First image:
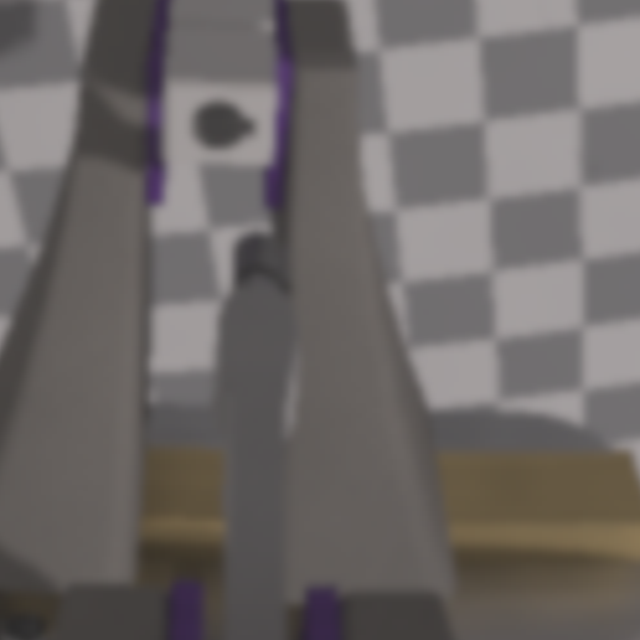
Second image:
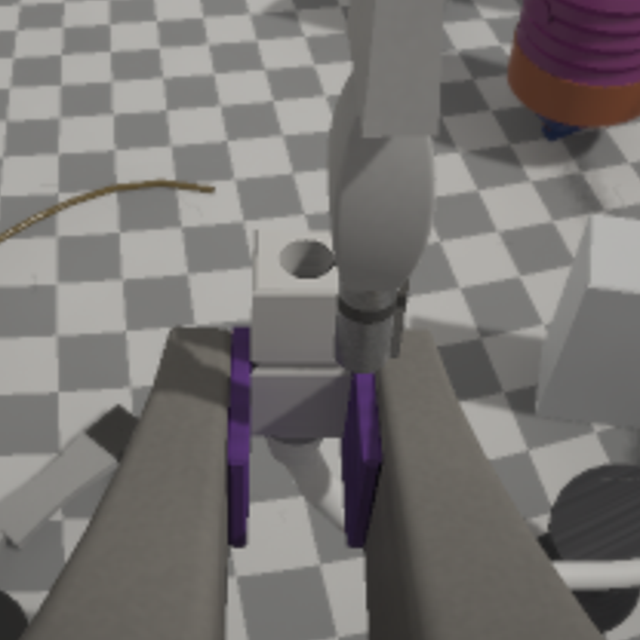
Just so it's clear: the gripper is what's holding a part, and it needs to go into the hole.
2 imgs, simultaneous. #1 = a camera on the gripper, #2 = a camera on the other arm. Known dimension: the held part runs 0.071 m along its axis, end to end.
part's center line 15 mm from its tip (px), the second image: [376, 200]
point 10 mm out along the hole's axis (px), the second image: [312, 169]
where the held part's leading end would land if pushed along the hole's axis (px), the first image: [256, 241]

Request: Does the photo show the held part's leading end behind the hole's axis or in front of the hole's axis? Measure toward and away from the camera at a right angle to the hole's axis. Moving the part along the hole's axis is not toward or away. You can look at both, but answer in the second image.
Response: in front

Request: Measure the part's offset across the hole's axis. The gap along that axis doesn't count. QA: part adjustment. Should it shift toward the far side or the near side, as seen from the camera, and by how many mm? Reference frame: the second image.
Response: Far side, 10.6 mm
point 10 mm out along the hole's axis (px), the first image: [216, 193]

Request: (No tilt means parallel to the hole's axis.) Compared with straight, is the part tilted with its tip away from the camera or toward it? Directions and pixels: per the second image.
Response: It's tilted with its tip toward the camera.
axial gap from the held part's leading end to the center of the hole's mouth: 1.3 mm
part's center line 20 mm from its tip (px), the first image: [255, 395]
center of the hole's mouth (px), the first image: [218, 125]

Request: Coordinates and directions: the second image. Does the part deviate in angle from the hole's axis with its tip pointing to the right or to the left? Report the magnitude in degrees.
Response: right, 1°
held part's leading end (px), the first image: [256, 250]
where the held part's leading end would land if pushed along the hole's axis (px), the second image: [359, 364]
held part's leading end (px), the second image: [361, 354]
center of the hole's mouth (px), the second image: [306, 259]

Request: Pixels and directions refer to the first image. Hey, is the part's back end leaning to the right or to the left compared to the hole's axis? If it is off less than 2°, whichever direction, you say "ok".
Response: ok
